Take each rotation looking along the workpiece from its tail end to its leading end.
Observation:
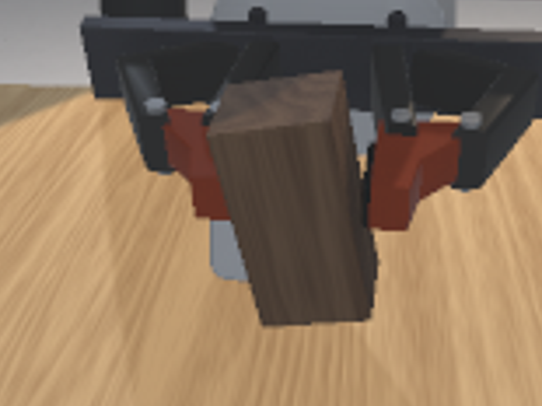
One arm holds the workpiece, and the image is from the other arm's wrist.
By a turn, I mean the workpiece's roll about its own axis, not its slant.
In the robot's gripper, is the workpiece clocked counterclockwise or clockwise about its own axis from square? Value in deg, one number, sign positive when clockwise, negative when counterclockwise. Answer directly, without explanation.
11
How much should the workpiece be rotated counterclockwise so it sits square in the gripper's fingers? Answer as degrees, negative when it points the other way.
11
